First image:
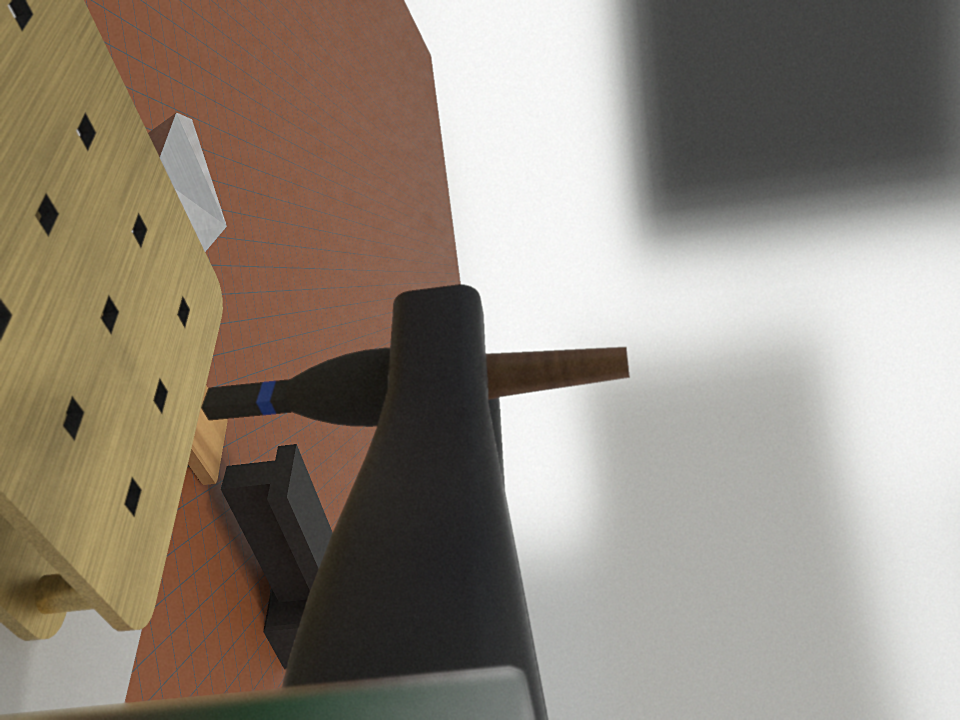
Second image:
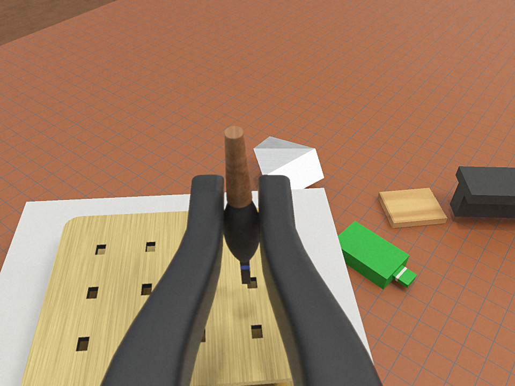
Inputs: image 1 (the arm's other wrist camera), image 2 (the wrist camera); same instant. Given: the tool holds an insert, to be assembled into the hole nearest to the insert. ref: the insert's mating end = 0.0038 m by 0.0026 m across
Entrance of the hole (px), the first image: (160, 395)
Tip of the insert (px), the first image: (208, 404)
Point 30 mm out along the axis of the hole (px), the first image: (365, 371)
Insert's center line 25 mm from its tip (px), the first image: (382, 386)
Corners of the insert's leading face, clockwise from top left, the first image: (208, 387), (215, 400), (208, 420), (200, 407)
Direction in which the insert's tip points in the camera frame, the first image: [-0.98, 0.10, 0.17]
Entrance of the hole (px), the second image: (252, 282)
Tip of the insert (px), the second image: (246, 278)
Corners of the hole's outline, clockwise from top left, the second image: (246, 277), (256, 277), (257, 287), (247, 288)
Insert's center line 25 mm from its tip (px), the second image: (241, 227)
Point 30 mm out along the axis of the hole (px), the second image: (253, 217)
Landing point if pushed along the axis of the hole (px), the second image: (246, 295)
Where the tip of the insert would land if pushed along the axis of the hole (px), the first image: (147, 411)
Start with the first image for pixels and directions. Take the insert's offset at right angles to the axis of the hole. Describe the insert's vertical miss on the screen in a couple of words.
Too far down
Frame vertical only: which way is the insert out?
Toward the bottom
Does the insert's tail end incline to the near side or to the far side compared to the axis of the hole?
Near side
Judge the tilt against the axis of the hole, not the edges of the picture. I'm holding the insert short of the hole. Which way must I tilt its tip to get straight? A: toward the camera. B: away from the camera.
A
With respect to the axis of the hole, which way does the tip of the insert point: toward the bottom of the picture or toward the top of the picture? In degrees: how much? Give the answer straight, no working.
Up, 1 deg
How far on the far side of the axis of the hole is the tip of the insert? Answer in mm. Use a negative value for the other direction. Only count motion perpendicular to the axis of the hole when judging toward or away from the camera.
-5
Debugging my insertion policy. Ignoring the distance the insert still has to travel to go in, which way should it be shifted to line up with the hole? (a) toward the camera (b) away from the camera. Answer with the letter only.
b
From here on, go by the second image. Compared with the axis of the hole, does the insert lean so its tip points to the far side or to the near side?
Far side
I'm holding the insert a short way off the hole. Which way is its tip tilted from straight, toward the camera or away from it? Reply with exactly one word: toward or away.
away
